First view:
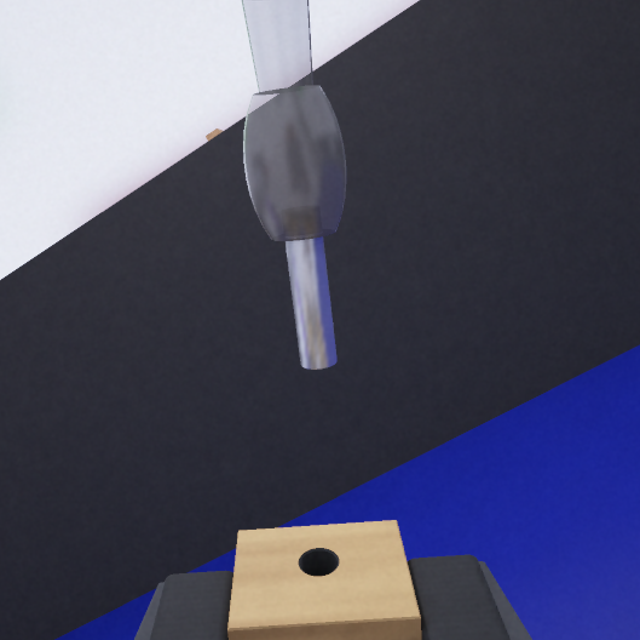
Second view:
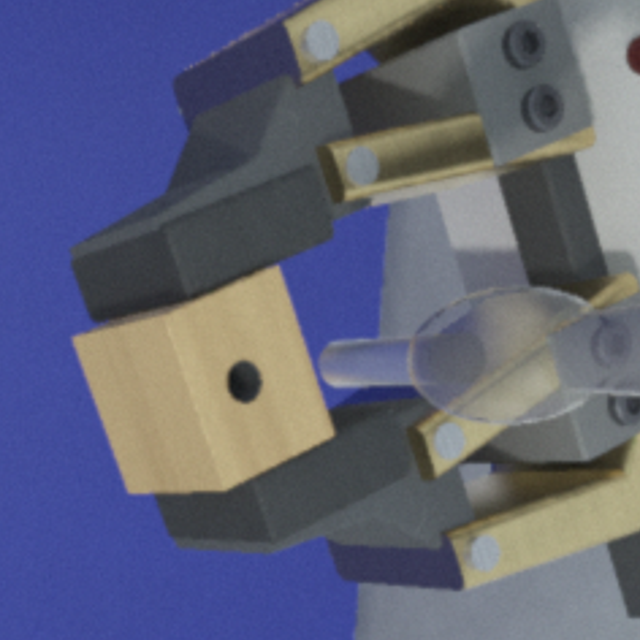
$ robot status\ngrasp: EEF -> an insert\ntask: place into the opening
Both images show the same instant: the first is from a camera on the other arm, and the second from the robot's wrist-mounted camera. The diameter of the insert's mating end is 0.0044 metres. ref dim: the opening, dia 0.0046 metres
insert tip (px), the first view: (319, 363)
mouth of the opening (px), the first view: (318, 561)
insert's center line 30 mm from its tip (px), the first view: (287, 100)
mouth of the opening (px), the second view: (244, 381)
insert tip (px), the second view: (337, 363)
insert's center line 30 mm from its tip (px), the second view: (568, 353)
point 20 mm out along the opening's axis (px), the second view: (360, 364)
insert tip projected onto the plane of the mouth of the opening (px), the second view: (199, 385)
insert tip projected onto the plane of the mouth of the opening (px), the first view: (330, 530)
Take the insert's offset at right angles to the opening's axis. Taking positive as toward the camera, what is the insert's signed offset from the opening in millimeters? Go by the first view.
-6 mm
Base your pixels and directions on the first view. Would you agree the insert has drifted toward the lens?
No
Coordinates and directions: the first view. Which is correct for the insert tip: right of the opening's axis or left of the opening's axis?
right
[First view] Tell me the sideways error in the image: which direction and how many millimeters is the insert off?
Right, 2 mm
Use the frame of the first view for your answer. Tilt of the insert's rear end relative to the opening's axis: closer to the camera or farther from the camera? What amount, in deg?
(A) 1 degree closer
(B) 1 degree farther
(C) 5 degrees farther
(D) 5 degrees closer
C
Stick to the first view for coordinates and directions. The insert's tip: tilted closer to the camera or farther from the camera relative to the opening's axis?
closer
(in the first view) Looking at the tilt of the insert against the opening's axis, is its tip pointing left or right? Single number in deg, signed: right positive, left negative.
+3
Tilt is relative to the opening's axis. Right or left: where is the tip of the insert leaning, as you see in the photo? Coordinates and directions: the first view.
right
